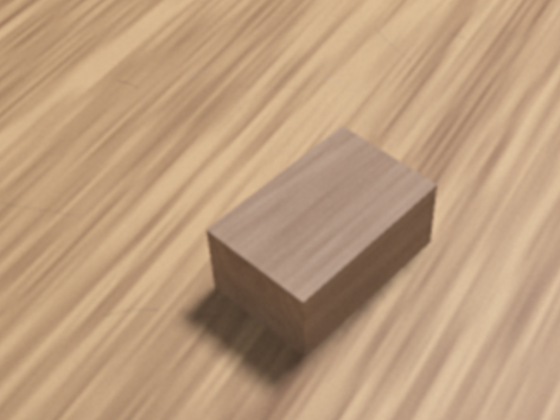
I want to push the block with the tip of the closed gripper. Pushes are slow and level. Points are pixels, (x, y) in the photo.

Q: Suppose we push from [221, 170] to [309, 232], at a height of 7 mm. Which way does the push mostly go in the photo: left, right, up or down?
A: right

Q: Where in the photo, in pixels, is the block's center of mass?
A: [324, 236]

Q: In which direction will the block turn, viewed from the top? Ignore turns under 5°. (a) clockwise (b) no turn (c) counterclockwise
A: b
